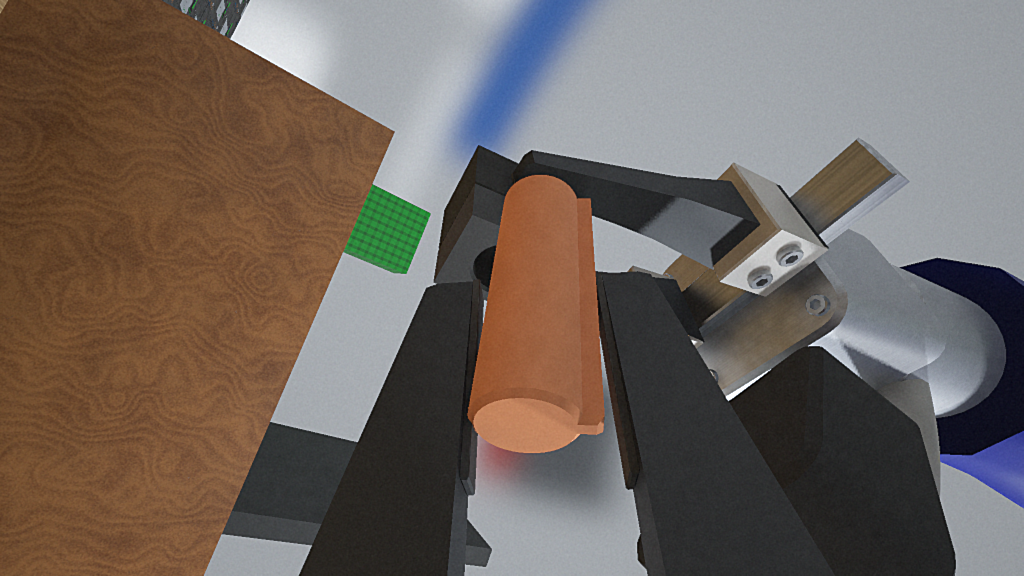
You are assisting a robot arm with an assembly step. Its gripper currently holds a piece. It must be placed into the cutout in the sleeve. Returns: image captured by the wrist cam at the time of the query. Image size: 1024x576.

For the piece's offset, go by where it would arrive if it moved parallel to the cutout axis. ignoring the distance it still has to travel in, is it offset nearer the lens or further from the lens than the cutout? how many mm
nearer the lens, 19.0 mm
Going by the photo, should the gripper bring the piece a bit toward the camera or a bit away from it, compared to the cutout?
A bit away from the camera, 19.0 mm.
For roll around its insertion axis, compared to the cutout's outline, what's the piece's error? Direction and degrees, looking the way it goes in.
Counterclockwise 32°
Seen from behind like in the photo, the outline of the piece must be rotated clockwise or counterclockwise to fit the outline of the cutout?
clockwise
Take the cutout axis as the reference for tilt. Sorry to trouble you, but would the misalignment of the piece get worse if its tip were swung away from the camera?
Yes
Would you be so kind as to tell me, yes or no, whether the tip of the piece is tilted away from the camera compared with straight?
Yes
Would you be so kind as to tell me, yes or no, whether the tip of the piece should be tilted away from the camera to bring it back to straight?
No
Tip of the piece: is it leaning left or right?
Right.
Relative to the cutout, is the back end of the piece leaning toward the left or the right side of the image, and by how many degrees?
Toward the left side, 5 degrees
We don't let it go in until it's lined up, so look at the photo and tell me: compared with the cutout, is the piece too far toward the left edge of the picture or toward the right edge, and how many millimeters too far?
Toward the right edge, 6.4 mm
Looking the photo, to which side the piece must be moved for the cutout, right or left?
Left
